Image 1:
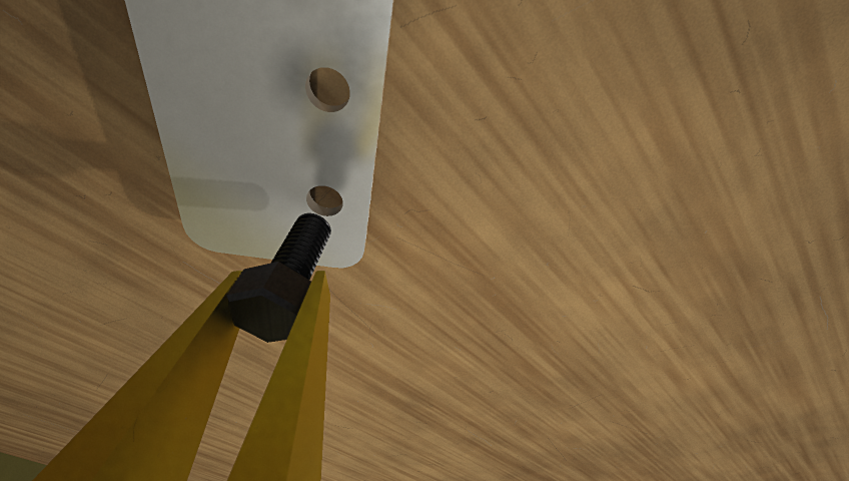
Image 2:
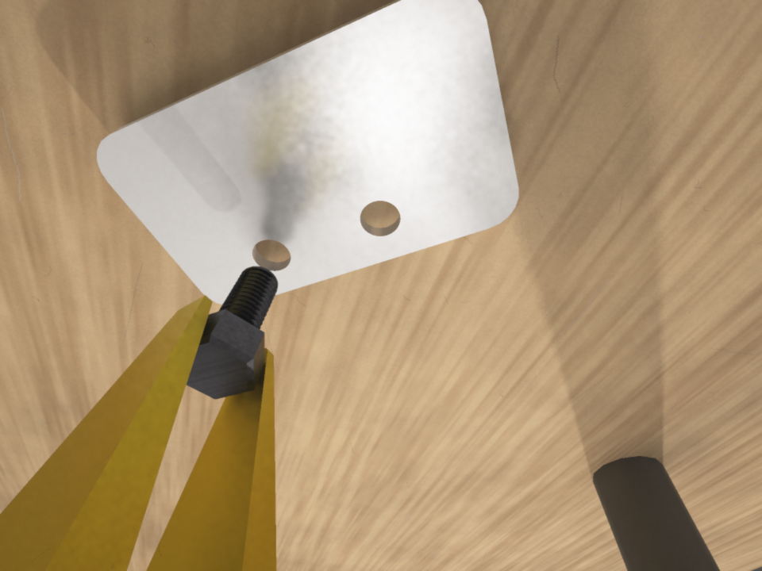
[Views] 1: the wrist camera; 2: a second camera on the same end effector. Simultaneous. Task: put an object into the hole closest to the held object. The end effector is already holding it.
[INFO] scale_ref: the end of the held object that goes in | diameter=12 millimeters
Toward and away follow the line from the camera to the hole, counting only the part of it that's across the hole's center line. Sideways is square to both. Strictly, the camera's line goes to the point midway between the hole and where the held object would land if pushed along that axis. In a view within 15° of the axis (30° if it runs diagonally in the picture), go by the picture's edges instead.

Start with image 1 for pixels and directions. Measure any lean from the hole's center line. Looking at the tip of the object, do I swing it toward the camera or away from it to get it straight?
Away

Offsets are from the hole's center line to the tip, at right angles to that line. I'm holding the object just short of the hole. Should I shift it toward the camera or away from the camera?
I should shift it toward the camera.

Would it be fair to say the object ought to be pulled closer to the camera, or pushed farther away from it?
pulled

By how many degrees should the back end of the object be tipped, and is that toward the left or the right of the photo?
5°, toward the right.

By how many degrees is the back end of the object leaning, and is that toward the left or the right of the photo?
5°, toward the left.

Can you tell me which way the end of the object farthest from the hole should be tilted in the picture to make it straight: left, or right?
Right
